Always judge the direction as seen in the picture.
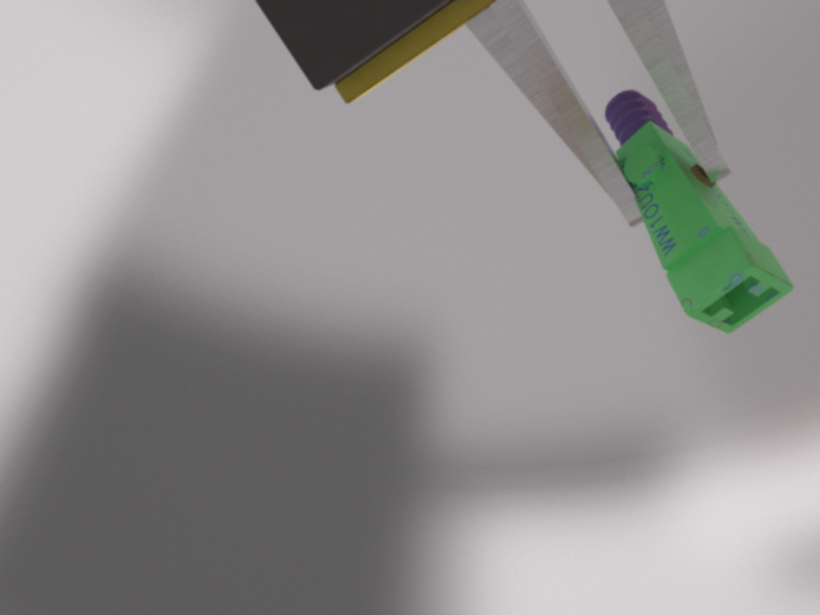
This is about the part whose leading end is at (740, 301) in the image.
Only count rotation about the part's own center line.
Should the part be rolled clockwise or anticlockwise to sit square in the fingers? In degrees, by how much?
clockwise, 16.0°

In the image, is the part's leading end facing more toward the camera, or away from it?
toward

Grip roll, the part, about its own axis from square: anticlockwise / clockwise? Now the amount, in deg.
anticlockwise, 16.0°
